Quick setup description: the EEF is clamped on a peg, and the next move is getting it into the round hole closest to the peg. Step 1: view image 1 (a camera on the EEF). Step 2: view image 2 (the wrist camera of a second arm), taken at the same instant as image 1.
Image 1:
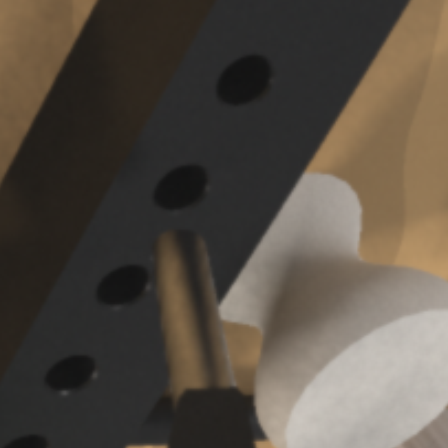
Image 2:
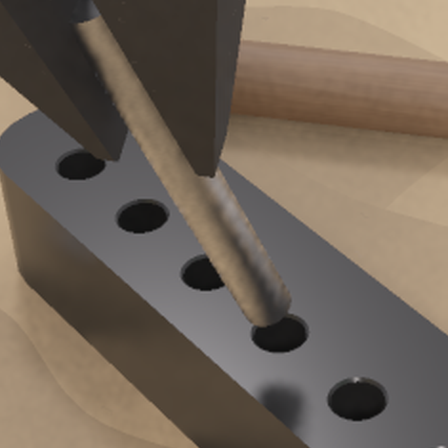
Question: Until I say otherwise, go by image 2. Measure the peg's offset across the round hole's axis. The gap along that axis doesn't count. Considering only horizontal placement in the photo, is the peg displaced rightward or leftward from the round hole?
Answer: It's displaced leftward.

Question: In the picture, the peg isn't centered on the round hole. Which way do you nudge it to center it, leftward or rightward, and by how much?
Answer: Rightward, 2 mm

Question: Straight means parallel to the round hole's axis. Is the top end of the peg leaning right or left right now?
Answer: Left

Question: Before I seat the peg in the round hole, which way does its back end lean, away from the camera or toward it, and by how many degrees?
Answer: Toward the camera, by 13 degrees.

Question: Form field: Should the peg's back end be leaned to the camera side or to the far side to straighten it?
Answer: The back end should be leaned 13° to the far side.

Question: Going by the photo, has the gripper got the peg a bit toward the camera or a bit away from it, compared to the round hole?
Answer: A bit toward the camera, 5 mm.
